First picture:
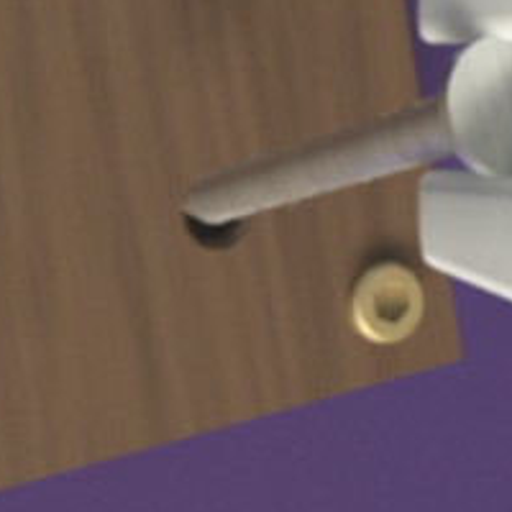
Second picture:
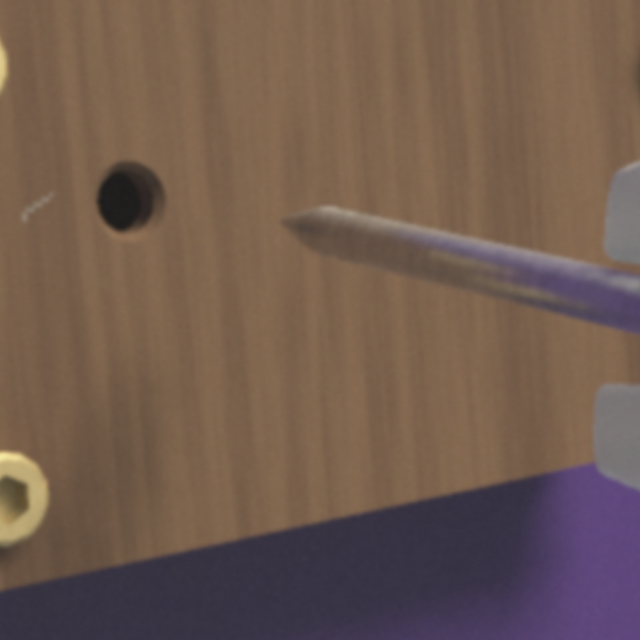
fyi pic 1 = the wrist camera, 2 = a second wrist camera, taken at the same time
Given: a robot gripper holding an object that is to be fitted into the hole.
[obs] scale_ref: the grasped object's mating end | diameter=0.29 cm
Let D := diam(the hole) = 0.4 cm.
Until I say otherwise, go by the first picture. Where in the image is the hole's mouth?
(217, 211)
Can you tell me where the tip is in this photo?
(184, 206)
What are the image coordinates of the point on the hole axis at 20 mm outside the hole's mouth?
(354, 225)
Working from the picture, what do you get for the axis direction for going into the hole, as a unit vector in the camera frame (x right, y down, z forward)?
[-0.52, 0.00, 0.85]
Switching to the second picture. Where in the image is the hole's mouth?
(130, 201)
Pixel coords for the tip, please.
(282, 221)
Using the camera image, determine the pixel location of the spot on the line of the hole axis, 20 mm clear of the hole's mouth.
(320, 190)
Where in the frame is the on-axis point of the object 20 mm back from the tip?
(488, 269)
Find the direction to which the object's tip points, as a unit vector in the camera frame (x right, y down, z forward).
[-0.71, -0.17, 0.69]
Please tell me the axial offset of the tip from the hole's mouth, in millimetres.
8.3
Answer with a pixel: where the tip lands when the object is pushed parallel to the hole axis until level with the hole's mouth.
(208, 224)
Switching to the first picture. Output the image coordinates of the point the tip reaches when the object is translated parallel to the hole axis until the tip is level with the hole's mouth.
(135, 201)
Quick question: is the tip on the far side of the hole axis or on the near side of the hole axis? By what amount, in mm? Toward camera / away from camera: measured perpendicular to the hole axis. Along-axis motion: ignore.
5.7 mm to the near side
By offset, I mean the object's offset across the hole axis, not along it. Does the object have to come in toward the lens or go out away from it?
out
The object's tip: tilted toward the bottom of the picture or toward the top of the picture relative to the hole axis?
Down
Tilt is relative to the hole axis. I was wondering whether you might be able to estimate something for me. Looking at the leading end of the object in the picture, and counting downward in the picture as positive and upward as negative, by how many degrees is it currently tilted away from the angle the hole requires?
+9°
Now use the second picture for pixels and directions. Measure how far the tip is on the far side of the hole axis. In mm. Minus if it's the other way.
5.4
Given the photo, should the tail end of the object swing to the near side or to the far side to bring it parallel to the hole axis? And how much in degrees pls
1° to the far side
